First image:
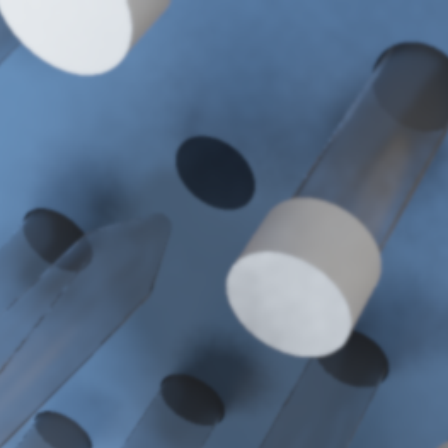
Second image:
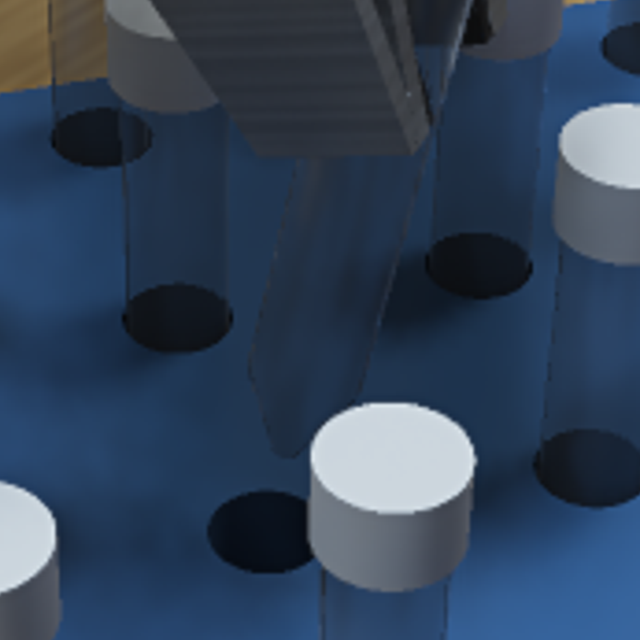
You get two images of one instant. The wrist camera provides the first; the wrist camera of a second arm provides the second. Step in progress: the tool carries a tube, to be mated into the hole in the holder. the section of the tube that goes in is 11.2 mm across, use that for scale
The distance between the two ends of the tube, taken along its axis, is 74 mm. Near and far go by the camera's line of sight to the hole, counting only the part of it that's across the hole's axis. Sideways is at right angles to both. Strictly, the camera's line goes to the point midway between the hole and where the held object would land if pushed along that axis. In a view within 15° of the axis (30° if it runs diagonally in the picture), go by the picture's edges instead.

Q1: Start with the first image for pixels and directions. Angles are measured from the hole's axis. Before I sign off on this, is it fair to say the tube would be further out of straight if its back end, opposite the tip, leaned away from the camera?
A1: Yes
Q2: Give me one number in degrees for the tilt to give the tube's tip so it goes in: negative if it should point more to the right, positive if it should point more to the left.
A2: +7.4°
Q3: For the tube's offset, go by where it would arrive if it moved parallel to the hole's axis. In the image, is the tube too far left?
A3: Yes
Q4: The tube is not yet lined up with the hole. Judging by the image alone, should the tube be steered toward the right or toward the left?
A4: Toward the right
